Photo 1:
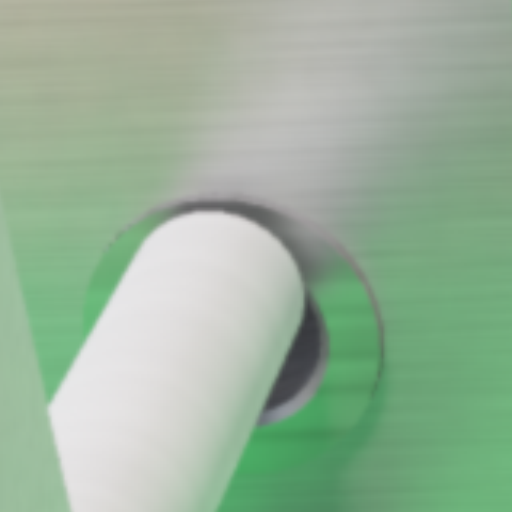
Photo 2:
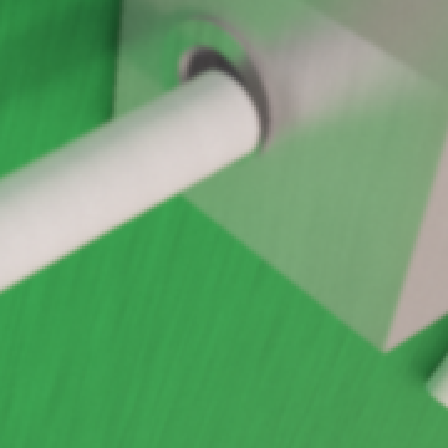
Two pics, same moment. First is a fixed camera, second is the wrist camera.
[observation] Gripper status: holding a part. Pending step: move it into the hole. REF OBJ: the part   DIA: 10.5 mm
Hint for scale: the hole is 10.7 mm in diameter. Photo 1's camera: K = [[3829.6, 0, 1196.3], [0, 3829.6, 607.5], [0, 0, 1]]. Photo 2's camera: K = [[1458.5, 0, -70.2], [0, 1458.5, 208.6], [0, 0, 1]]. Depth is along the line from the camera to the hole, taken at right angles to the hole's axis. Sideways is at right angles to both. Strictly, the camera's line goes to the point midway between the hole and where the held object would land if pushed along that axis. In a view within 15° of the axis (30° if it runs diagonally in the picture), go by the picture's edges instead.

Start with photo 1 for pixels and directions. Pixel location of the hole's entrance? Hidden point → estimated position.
(231,339)
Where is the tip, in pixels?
(217,293)
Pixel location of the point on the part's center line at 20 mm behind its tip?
(151,423)
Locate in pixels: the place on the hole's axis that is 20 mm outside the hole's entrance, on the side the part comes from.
(156,469)
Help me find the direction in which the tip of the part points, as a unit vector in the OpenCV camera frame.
[-0.04, -0.44, 0.90]
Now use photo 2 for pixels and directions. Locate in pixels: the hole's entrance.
(213,92)
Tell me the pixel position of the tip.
(225,112)
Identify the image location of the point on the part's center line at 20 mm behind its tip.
(92,184)
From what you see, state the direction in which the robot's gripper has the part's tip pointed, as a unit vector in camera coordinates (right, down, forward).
[0.82, -0.42, 0.39]
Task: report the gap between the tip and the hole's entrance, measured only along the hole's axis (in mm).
2
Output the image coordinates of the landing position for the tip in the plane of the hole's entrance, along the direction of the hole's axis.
(235,107)
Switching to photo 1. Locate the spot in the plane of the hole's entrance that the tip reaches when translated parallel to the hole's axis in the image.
(222,283)
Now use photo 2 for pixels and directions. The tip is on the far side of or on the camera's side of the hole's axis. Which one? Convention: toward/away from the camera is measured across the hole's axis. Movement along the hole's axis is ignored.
Camera's side
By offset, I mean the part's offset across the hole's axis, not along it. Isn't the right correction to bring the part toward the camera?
No
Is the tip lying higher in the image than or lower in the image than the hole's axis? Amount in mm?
3 mm lower
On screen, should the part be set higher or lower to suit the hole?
higher
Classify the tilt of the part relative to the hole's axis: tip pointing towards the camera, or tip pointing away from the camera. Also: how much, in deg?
2° towards
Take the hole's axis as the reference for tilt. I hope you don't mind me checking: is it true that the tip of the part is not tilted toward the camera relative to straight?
No
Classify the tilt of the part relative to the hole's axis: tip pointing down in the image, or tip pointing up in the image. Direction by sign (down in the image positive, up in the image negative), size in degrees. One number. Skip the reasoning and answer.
-1
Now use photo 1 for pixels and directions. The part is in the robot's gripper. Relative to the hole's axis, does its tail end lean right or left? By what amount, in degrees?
2° right
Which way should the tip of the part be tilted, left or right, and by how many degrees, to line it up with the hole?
Right, 2 degrees
